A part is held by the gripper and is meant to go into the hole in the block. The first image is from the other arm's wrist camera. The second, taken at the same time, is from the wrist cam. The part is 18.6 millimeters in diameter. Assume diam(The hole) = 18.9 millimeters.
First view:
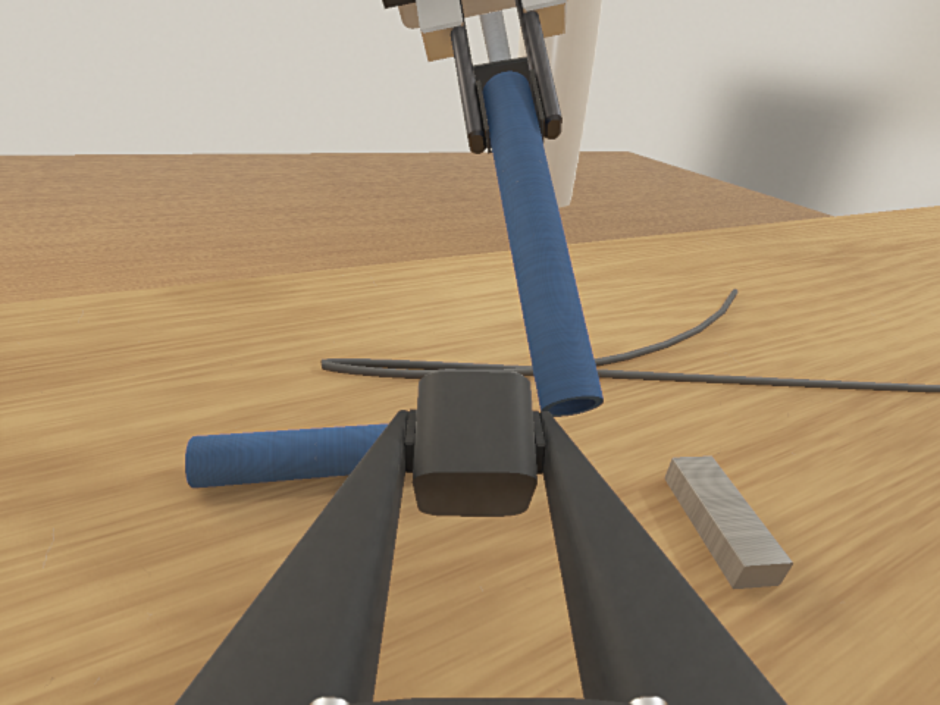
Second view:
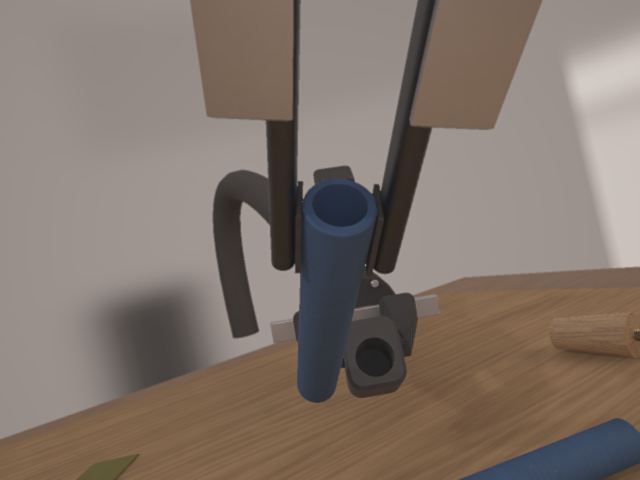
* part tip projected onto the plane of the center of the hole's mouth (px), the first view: (573, 416)
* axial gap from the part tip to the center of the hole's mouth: 3 mm

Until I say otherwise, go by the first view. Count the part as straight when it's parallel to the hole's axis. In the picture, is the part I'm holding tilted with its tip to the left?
No
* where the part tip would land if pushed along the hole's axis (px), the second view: (317, 383)
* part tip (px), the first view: (572, 406)
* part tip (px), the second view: (316, 382)
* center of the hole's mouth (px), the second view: (374, 356)
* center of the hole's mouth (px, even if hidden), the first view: (472, 402)

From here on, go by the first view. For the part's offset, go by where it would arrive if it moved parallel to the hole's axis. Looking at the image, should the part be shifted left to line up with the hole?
Yes

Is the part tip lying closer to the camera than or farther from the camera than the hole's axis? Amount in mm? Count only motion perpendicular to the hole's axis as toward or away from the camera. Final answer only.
farther, 12 mm

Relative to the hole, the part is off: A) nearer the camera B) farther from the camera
B
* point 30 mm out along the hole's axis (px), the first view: (472, 315)
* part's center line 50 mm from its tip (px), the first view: (541, 262)
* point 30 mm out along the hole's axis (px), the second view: (378, 341)

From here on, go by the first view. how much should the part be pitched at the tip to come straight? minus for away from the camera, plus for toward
+10°

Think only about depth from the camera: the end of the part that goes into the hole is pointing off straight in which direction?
Away from the camera
